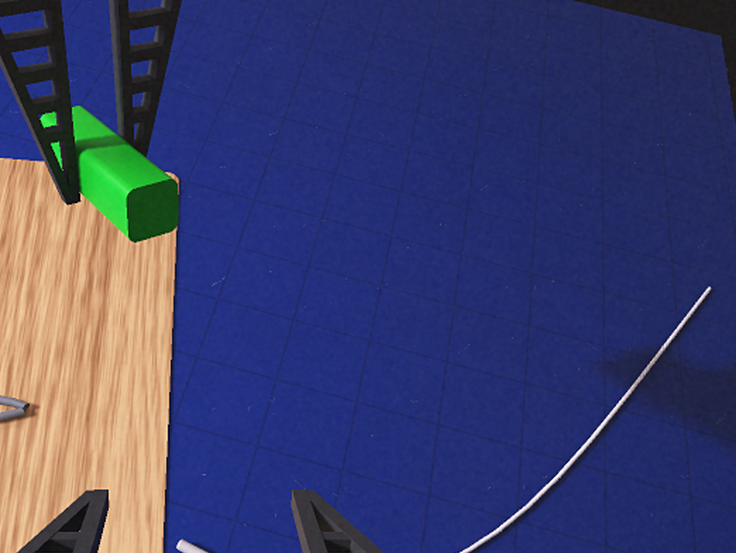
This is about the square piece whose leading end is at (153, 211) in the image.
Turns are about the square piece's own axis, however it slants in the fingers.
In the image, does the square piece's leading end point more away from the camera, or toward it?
toward
